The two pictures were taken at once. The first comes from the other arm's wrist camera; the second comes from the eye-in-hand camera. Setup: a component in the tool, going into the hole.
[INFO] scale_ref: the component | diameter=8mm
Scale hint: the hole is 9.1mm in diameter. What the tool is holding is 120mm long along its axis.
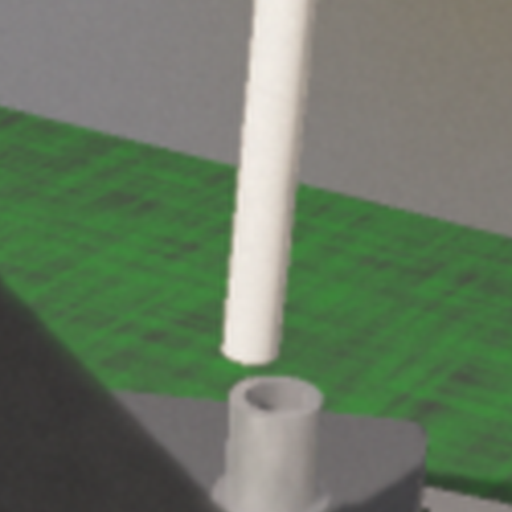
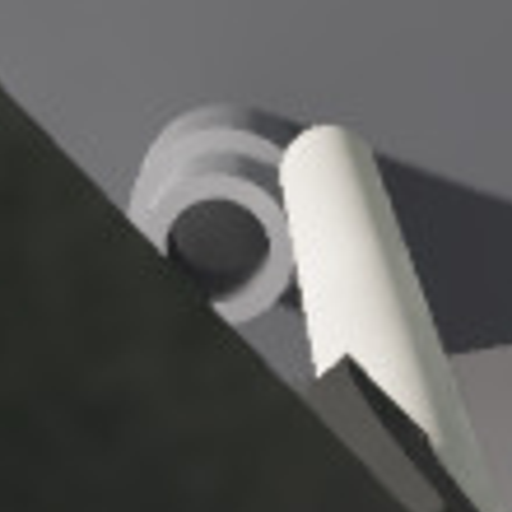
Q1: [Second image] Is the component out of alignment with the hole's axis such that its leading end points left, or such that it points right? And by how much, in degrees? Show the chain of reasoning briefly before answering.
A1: Leading end at (328, 172)
50 mm back along its center line: (366, 311)
If it were straight, that would be at (336, 276)
The difference has a component of 29.9 px right
At about 14.85 px/mm, that's 29.9 / 14.85 = 2.0 mm
Its tail end leans asin(2.0 / 50) = 2° that way, so its leading end points left
Final answer: 2° left
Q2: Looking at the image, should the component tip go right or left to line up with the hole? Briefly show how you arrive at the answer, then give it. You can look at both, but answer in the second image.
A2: Leading end at (328, 172), hole at (217, 250)
Gap along the axis ≈ 1.6 mm
Pushed straight in, it lands at (328, 170)
Its miss has a component of 111.2 px right
Scale that way ≈ 11.75 px/mm
Offset = 111.2 / 11.75 = 9.5 mm
Final answer: left
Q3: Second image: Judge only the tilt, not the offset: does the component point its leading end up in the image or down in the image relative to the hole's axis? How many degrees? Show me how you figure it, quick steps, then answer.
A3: Leading end at (328, 172)
50 mm back along its center line: (366, 311)
If it were straight, that would be at (336, 276)
The difference has a component of 35.2 px down in the image
At about 14.61 px/mm, that's 35.2 / 14.61 = 2.4 mm
Its tail end leans asin(2.4 / 50) = 3° that way, so its leading end points up in the image
Final answer: 3° up
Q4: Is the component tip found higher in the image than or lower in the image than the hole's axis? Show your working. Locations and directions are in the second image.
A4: Leading end at (328, 172), hole at (217, 250)
Gap along the axis ≈ 1.6 mm
Pushed straight in, it lands at (328, 170)
Its miss has a component of 80.4 px up in the image
Scale that way ≈ 11.64 px/mm
Offset = 80.4 / 11.64 = 6.9 mm
Final answer: higher
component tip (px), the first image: (250, 351)
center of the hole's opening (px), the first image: (275, 397)
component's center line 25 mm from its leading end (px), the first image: (267, 189)
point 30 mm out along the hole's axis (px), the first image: (284, 198)
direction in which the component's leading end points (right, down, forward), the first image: [-0.09, 0.86, 0.49]
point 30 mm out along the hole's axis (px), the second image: (206, 316)
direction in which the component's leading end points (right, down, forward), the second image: [-0.04, -0.26, 0.96]
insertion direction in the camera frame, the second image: [0.00, -0.21, 0.98]
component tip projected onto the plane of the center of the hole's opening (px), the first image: (250, 360)
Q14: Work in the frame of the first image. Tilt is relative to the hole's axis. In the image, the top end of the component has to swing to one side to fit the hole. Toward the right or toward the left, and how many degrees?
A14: Toward the left, 3°
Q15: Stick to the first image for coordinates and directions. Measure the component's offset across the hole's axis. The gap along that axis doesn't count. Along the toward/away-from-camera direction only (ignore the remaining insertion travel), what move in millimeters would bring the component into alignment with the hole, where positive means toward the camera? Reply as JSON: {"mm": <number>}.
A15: {"mm": 11.1}
